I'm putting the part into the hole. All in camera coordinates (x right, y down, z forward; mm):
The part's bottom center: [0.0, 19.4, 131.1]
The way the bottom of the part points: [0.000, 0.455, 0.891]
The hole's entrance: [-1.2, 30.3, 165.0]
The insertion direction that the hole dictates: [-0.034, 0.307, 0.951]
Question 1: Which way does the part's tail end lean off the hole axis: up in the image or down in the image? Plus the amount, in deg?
9° up

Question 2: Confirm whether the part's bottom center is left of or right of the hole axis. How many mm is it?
0.0 mm

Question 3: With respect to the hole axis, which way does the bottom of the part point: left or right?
right
